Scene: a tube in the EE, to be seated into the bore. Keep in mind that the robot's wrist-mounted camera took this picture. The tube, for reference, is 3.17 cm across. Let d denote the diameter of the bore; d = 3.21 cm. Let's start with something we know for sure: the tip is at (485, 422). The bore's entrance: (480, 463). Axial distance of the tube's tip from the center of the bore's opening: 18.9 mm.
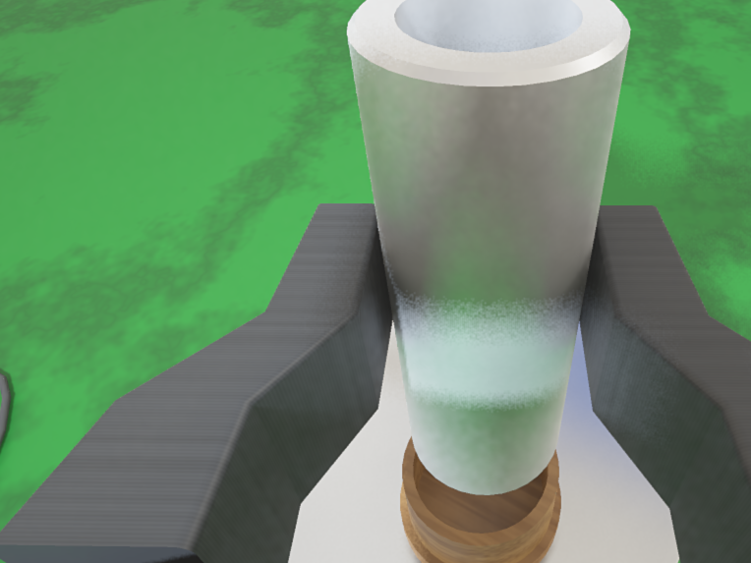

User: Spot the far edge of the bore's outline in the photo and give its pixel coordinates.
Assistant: (481, 405)
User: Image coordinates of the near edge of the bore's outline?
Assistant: (480, 533)
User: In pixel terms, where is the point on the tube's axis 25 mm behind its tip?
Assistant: (485, 350)
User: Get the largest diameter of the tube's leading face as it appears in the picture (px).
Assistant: 147 px
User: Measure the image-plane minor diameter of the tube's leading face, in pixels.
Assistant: 131 px
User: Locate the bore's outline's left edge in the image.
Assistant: (413, 463)
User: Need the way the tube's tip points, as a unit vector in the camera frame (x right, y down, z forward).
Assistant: [0.00, 0.73, 0.68]
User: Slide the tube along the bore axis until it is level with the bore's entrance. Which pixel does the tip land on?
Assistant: (484, 465)
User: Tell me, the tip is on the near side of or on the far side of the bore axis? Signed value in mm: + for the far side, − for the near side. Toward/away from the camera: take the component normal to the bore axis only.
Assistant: -0.3
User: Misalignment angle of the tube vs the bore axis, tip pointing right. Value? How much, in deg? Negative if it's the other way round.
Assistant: 0.1
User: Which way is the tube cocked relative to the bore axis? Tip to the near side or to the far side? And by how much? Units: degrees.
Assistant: 0.0°
